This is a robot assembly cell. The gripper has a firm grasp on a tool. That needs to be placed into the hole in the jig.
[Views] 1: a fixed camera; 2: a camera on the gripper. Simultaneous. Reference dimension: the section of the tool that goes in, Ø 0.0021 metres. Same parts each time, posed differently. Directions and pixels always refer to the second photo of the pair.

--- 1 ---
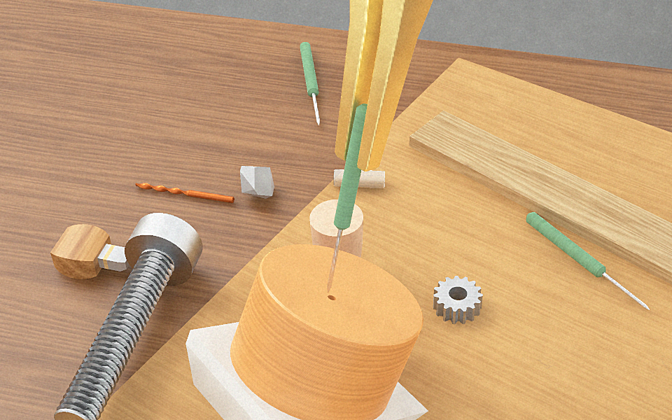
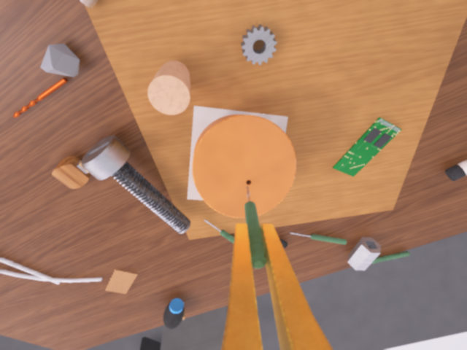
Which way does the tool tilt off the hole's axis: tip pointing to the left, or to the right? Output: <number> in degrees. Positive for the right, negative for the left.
7.1

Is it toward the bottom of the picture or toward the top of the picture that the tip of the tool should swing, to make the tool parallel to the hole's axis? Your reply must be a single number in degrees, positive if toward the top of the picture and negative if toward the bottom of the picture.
-5.6

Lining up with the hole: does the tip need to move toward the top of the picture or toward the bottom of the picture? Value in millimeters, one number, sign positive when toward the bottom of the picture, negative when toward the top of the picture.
-2

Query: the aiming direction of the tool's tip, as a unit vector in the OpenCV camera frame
[0.00, -0.33, 0.94]

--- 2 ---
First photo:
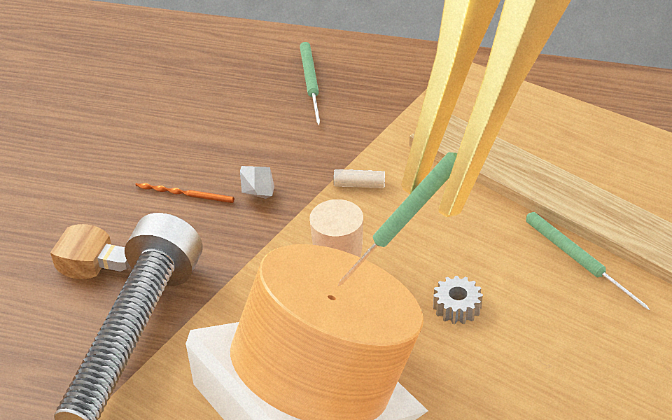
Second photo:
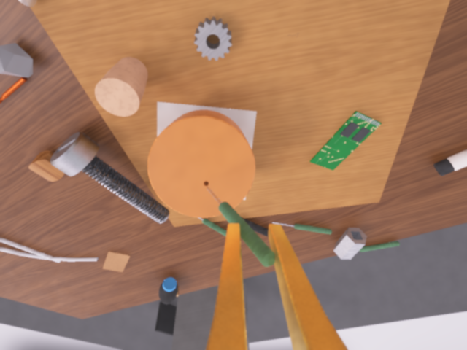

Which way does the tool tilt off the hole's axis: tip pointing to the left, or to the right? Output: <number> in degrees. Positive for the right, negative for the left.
-20.0

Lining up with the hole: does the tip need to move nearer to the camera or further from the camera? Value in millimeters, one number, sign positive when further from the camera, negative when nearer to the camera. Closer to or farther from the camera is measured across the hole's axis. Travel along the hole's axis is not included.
0

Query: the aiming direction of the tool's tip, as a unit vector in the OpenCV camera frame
[-0.40, -0.33, 0.86]

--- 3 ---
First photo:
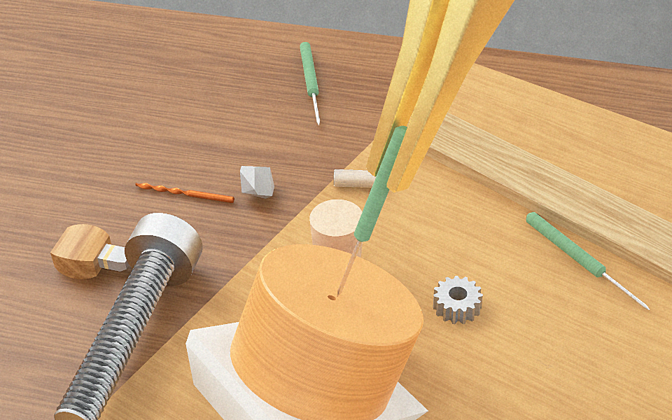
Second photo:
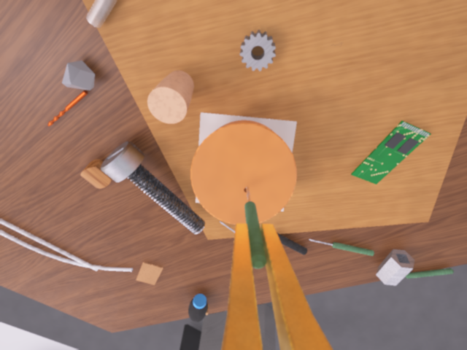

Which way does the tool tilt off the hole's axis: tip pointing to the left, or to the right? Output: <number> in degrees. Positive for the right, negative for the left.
-2.8

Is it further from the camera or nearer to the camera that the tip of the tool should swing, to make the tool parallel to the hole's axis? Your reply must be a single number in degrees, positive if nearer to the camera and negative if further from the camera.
-5.0

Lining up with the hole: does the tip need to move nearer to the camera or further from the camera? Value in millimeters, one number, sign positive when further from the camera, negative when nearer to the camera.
3

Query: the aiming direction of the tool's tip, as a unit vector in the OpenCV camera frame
[0.00, -0.33, 0.94]
